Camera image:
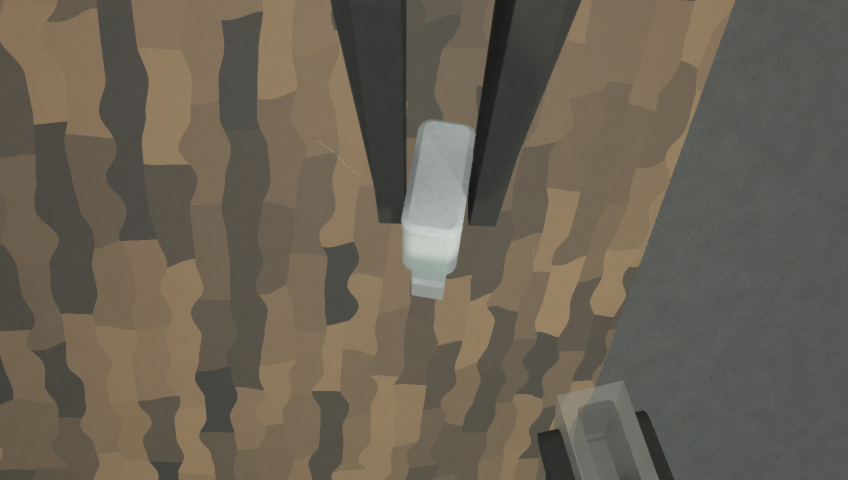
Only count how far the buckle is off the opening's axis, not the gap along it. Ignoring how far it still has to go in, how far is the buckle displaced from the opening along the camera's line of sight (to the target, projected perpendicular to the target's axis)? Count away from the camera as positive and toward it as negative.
+36 mm
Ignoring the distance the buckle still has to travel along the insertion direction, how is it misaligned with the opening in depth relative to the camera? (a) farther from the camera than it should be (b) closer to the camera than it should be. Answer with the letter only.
a
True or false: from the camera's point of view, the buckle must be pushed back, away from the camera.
False
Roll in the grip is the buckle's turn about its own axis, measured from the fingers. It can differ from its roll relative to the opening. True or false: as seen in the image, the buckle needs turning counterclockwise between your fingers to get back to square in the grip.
True
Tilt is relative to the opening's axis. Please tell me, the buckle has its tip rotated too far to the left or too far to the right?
Too far to the left.
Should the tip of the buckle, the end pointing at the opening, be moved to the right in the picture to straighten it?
Yes
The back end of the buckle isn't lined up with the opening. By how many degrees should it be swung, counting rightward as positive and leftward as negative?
-8°
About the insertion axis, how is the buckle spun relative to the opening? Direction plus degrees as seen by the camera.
CW 20°
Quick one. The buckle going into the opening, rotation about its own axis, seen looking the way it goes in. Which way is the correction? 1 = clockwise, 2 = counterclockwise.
2
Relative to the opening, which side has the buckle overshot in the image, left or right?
Left
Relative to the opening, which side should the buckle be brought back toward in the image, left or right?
Right
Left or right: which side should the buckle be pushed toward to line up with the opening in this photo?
right
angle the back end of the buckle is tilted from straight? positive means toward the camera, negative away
+8°
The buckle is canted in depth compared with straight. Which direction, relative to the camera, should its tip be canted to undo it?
Toward the camera
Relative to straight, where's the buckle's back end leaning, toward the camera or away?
It's leaning toward the camera.
